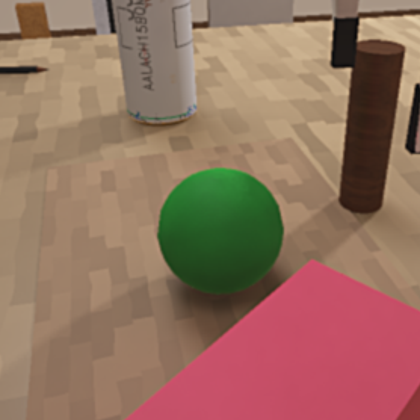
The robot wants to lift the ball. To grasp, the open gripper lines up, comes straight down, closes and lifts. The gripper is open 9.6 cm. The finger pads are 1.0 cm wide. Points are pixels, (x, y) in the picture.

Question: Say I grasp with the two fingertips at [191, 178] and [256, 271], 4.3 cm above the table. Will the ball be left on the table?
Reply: No.
